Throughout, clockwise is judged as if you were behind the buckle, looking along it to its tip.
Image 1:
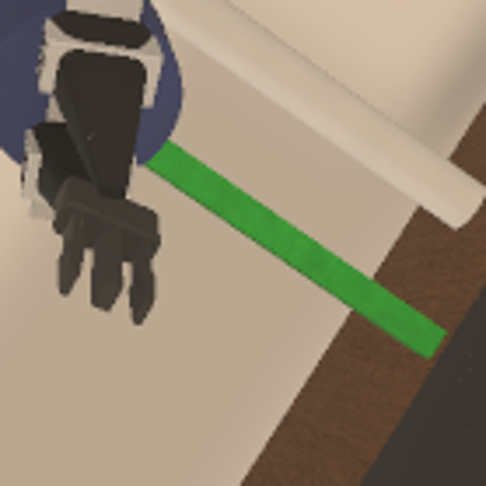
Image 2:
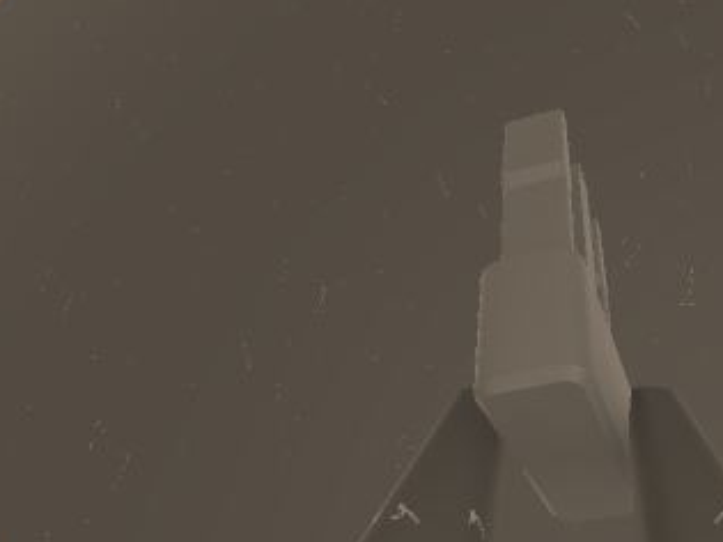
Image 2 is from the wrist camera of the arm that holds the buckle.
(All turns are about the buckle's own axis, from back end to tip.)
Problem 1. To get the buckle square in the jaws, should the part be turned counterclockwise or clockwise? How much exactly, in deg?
Clockwise, 15°
